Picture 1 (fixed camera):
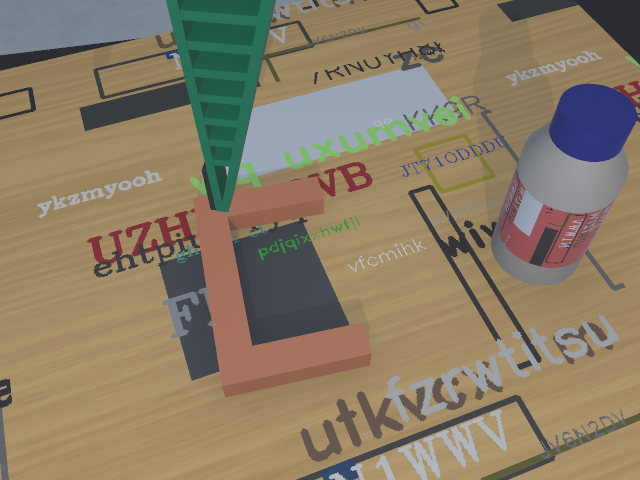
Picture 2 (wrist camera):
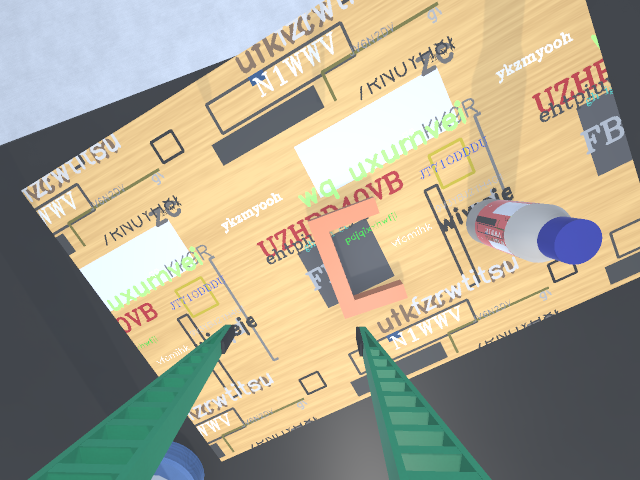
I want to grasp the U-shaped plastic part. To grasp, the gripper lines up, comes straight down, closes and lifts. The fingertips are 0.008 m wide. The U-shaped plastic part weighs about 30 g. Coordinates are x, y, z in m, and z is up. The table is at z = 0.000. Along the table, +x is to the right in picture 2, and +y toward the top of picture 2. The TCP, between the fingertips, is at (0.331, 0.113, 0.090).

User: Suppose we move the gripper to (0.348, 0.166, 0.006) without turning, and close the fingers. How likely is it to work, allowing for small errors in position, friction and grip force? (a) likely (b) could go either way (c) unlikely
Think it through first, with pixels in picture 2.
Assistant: Open fingertips: (278, 229) and (365, 230)
Their height above the table: 0.006 m
Way in: clear.
The fingers overlap it by 0.006 m from their tips.
Width at the pads: 0.018 m
Once gripped, the pads press on it about 20° from head-on.
Weight: about 30 g
Center of mass: (349, 262), 0.039 m horizontally from the middle of where it's gripped
The pads can hold that.
Answer: a

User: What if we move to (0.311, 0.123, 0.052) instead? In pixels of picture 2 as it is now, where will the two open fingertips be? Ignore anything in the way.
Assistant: (223, 292) and (324, 294)

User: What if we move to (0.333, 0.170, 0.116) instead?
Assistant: (214, 256) and (366, 258)
